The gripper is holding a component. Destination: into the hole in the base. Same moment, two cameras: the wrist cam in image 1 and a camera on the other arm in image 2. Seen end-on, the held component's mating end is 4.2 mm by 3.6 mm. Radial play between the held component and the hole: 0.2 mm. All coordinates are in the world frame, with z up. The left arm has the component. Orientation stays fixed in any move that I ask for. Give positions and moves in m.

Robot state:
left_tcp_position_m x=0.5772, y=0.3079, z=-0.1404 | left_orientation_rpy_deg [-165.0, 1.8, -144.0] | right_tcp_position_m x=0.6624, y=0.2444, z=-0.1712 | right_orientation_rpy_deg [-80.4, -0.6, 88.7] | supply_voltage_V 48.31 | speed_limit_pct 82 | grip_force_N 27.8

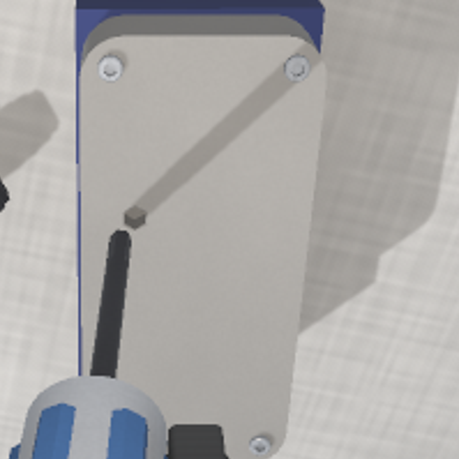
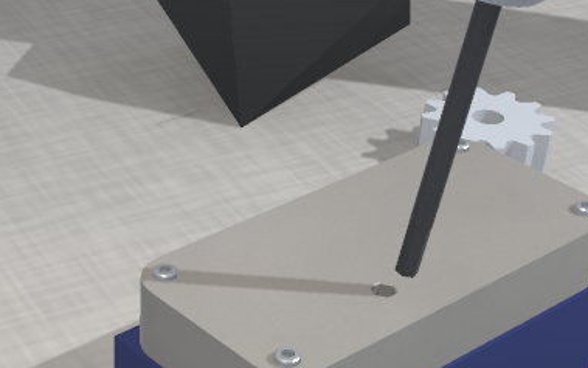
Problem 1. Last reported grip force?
27.8 N
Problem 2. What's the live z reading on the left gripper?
-0.1404
